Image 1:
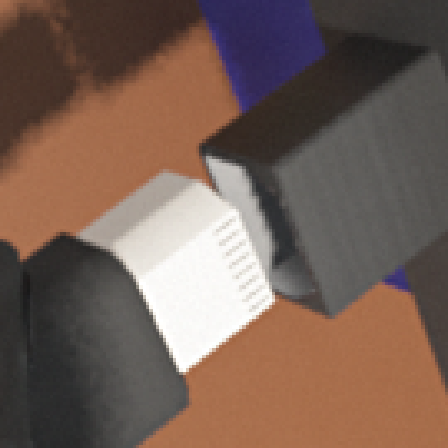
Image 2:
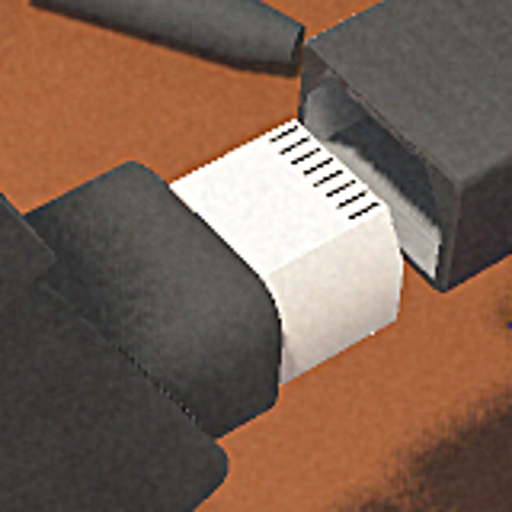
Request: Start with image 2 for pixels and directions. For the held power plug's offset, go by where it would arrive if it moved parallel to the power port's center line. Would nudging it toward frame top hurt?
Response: No

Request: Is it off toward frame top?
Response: No

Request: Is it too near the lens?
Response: No
